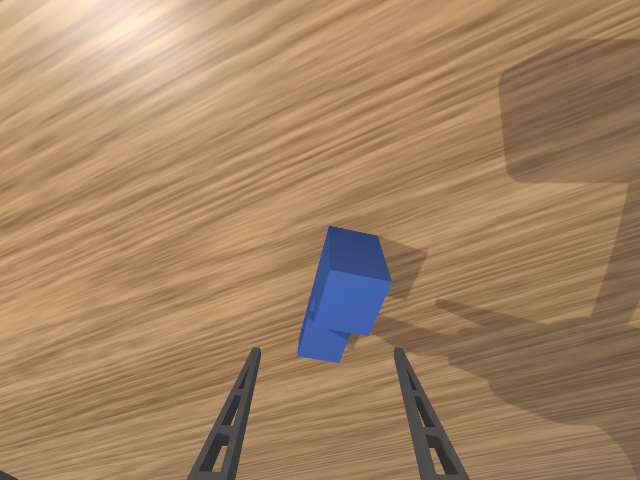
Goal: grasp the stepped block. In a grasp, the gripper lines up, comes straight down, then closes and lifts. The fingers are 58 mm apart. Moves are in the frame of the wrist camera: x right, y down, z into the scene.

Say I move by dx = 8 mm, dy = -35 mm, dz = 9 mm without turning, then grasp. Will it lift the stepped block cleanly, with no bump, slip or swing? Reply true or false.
true

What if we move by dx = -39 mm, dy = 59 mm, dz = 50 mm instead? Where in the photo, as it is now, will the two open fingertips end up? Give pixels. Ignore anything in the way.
[212, 417] and [308, 418]

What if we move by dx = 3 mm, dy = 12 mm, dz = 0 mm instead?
[268, 378] and [401, 379]

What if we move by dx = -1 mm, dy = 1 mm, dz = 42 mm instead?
[273, 325] and [373, 325]

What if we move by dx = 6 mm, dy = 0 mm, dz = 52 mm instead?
[287, 319] and [382, 319]

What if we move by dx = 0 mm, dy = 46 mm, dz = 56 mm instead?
[278, 390] and [371, 391]
